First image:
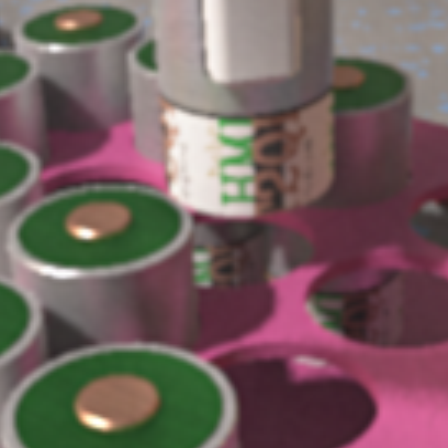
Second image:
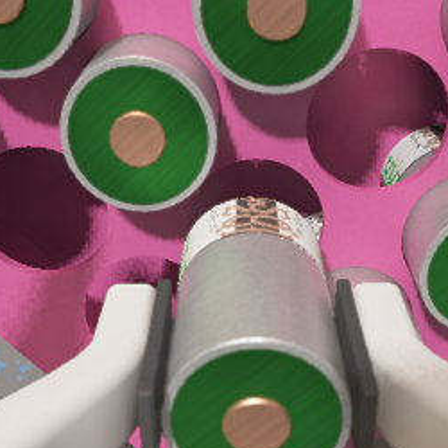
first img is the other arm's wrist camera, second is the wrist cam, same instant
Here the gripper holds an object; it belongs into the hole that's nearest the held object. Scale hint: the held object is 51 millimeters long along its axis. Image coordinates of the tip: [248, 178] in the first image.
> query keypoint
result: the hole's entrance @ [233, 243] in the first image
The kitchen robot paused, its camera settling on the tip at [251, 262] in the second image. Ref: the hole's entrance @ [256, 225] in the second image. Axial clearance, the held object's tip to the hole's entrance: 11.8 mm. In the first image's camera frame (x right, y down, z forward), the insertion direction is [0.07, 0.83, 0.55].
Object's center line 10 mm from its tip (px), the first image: [246, 119]
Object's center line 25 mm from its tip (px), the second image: [253, 329]
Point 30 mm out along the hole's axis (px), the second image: [259, 295]
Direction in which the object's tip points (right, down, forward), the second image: [-0.01, -0.52, 0.85]
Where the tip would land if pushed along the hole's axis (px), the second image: [250, 237]
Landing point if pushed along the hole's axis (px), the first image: [250, 244]
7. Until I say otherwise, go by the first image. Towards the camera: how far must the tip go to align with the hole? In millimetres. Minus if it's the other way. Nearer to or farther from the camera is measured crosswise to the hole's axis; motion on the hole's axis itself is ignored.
-0.6
